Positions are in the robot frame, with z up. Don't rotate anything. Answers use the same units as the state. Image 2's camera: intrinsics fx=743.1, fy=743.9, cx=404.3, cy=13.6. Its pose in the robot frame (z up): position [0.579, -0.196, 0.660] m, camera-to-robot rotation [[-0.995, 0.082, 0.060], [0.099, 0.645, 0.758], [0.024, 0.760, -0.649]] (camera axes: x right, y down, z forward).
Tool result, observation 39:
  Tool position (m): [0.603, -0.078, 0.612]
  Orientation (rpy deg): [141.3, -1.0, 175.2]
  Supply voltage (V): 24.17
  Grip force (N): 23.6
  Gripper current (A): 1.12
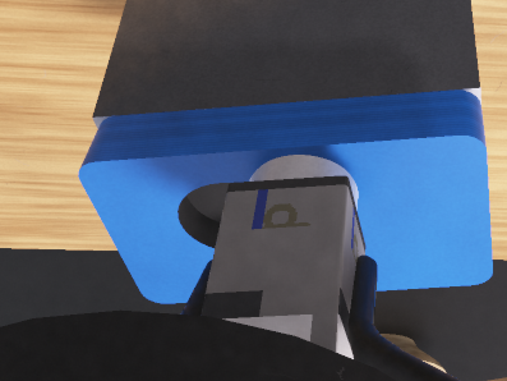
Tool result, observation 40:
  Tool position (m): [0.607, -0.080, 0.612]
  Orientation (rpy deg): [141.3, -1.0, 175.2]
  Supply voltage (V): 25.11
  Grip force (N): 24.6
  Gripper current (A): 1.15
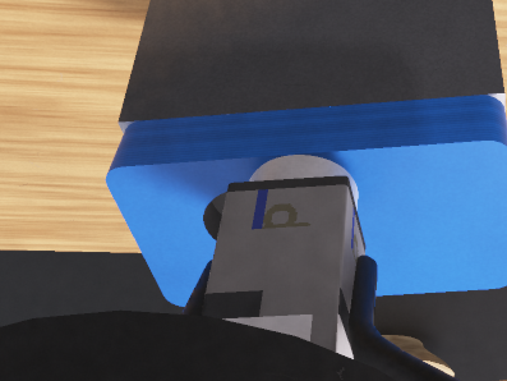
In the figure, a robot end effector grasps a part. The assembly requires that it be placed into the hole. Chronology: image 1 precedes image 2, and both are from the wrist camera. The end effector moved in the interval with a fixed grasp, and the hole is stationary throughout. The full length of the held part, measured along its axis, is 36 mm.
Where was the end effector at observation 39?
[0.603, -0.078, 0.612]

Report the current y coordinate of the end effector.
-0.080 m
